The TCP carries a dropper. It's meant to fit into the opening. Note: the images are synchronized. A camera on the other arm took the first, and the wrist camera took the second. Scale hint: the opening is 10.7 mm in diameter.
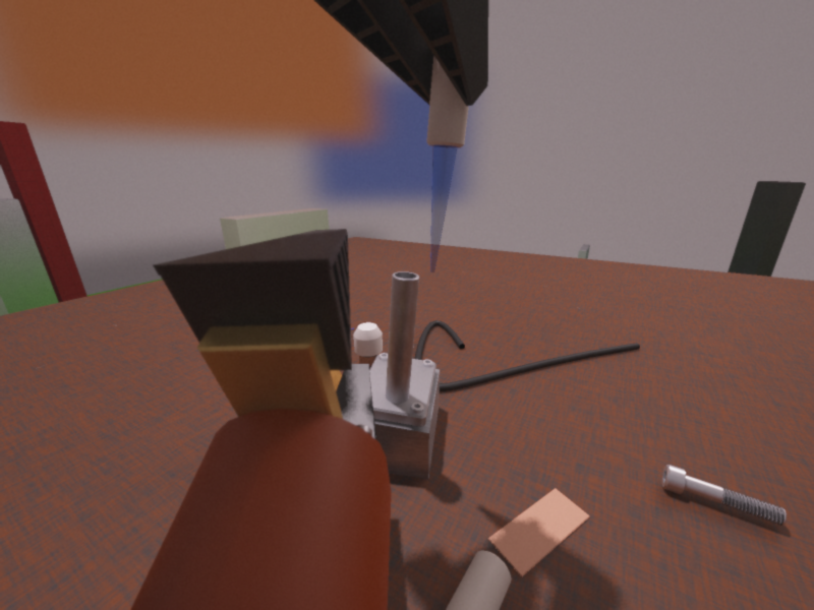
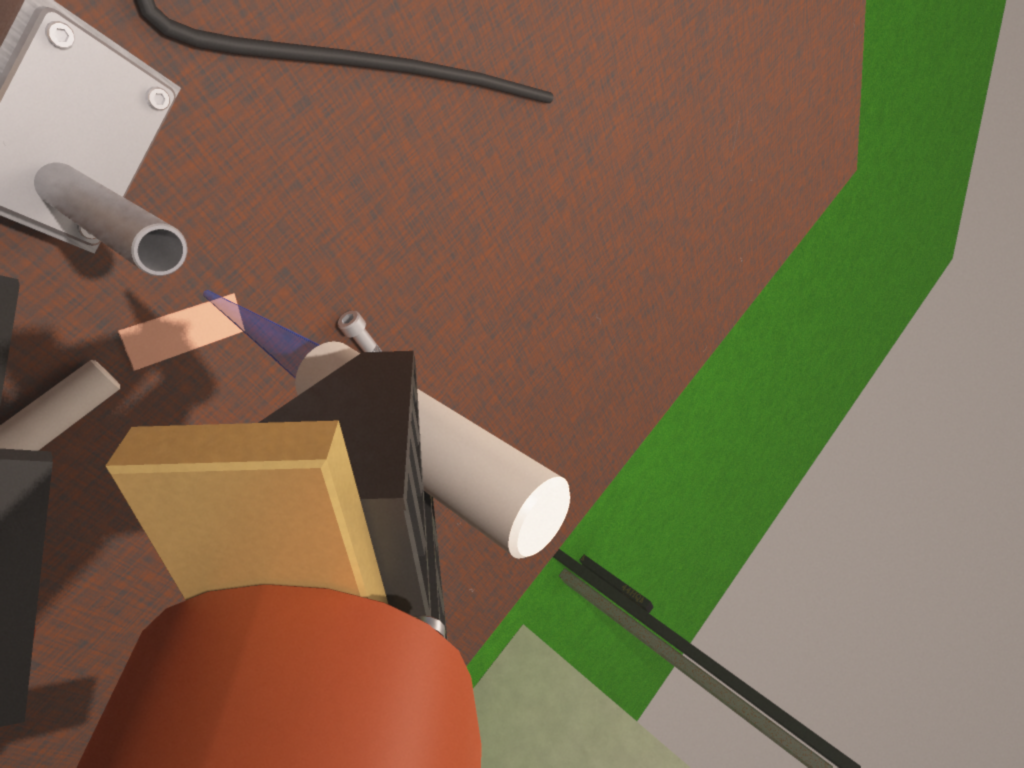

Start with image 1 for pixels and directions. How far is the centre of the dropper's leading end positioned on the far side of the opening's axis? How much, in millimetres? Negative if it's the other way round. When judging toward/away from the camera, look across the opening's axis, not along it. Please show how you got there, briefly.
Image 1: tip at [432, 272], opening at [405, 275]
Image 2: tip at [206, 293], opening at [160, 250]
Let g be the gap along the axis, d the offset away from image 1's camera, and s the offset to the right in image 1
s ≈ 12.3 mm
In image 1 it looks 2.4 mm out along the axis: 0.96 g + 0.28 d - 0.01 s = 2.4
In image 2 it looks 2.9 mm across the axis (down is positive): -0.96 d - 0.27 s = 2.9
Solving: g = 4.5 mm, d = -6.5 mm
So: -6.5
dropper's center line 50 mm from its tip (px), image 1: [444, 152]
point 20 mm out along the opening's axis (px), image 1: [408, 233]
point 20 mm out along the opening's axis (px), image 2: [199, 275]
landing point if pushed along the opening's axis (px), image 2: [198, 288]
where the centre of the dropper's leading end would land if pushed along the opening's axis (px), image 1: [431, 281]
